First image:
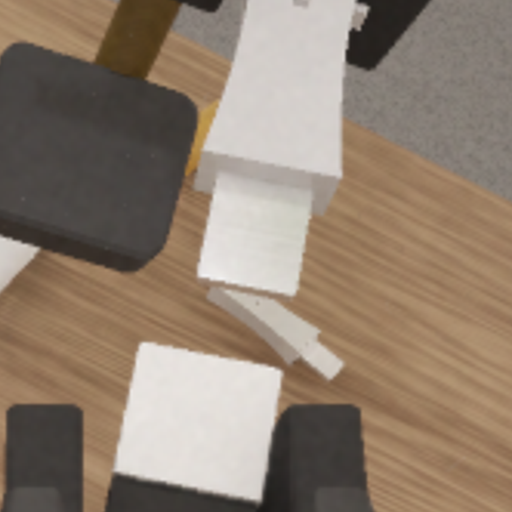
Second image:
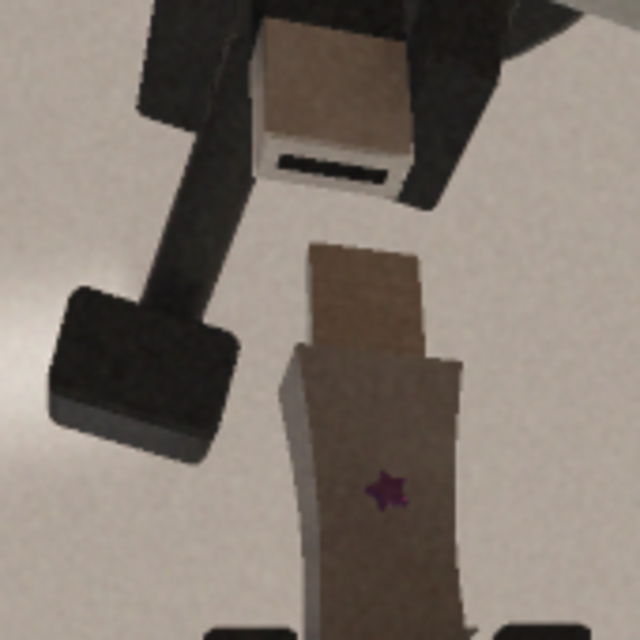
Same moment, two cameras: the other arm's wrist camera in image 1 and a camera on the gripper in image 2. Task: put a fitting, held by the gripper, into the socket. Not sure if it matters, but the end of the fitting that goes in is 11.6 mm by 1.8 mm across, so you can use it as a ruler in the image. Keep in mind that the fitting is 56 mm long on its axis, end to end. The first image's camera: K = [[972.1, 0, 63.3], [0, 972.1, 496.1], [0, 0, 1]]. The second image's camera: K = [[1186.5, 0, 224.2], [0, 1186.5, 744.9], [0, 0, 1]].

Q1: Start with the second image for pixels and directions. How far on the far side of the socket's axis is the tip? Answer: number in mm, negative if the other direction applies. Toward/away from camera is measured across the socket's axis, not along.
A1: +1

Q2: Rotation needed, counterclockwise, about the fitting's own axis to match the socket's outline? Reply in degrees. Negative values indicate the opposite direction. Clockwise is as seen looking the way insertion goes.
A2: -1
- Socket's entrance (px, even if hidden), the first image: (207, 365)
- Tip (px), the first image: (244, 289)
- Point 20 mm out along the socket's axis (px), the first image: (236, 215)
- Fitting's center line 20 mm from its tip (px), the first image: (271, 146)
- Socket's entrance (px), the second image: (332, 169)
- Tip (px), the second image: (361, 254)
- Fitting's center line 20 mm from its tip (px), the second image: (371, 424)
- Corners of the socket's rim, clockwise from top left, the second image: (280, 153), (389, 170), (383, 185), (275, 168)
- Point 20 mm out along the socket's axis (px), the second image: (339, 330)
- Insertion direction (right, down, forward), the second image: [-0.01, -0.95, 0.31]
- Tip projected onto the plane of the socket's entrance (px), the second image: (357, 171)
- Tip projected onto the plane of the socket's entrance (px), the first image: (230, 371)

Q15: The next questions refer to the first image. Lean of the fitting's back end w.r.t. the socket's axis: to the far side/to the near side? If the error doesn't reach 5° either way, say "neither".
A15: neither
